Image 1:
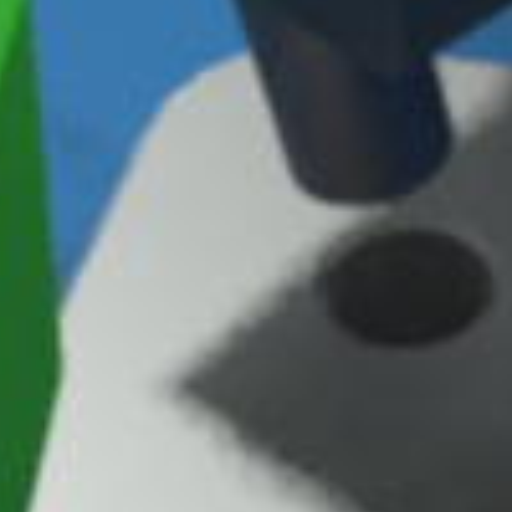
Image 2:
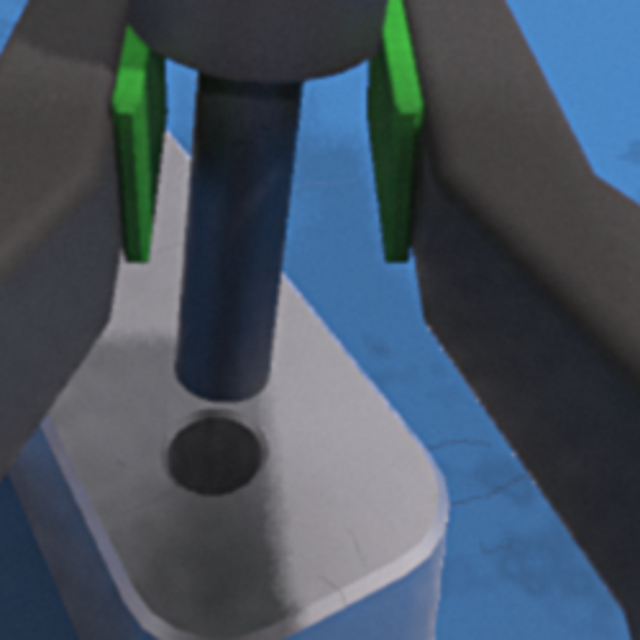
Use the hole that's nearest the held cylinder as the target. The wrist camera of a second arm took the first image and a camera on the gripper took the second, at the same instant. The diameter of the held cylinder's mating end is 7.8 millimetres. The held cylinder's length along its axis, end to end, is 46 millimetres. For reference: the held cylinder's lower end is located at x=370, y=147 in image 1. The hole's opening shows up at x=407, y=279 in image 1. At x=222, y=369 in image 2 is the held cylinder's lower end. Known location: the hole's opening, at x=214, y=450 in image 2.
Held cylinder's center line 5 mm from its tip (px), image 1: x=346, y=66
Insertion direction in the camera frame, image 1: [0.03, 0.75, 0.66]
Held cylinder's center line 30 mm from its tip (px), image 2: x=254, y=33
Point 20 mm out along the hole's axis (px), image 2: x=208, y=269
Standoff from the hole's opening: 0.86 cm
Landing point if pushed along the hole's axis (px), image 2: x=224, y=442
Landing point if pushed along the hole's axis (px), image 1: x=383, y=281

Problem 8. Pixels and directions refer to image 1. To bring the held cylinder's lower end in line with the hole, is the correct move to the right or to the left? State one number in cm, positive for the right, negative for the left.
0.11

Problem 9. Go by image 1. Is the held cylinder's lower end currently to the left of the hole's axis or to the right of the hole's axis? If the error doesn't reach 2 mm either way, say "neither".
neither

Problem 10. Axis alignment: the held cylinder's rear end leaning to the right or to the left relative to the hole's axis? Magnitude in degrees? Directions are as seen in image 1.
Left, 8°

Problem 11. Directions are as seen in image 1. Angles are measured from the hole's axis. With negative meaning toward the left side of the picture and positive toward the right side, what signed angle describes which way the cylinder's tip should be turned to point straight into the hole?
-8°

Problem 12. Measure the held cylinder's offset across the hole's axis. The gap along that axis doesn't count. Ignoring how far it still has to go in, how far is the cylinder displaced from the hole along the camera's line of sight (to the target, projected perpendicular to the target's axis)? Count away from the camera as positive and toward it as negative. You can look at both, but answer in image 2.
+0.8 mm

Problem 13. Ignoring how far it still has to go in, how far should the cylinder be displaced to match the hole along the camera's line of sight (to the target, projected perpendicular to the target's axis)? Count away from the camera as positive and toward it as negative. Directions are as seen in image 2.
-0.8 mm
